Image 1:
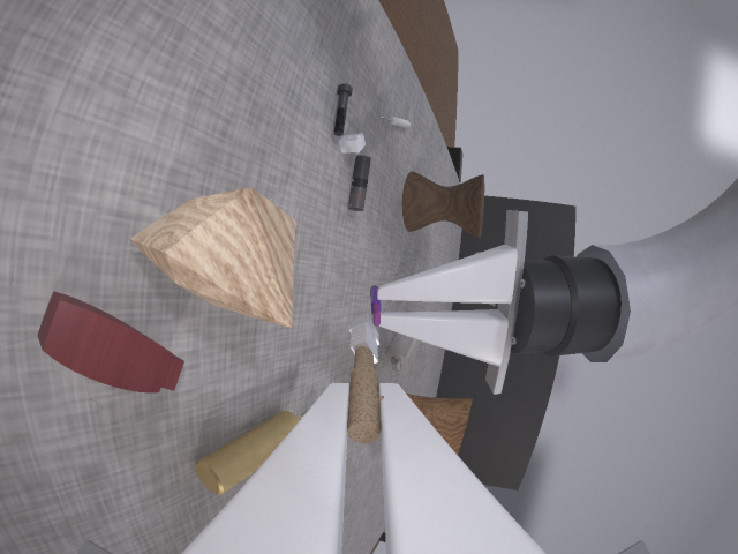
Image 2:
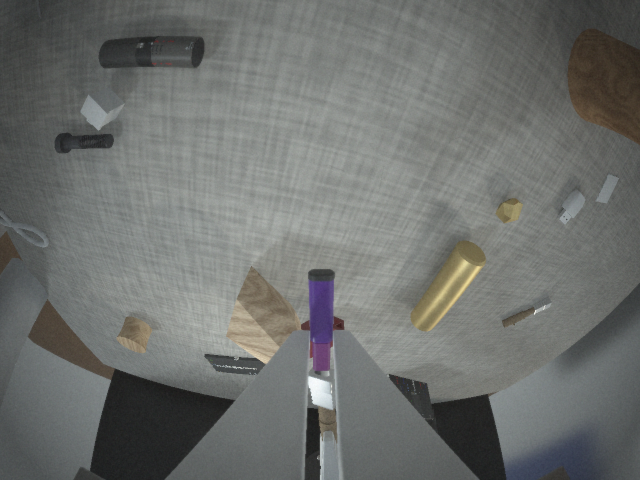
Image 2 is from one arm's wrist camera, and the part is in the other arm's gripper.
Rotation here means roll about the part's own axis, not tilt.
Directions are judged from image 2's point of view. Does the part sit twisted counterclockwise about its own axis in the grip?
No
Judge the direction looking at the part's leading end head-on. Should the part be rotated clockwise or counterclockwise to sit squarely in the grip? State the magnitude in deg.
Counterclockwise, 26.6°
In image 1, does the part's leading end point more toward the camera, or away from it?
Away
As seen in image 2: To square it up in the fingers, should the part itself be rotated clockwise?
No
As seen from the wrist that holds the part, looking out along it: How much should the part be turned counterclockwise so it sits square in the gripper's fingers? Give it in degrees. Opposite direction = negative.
-26.6
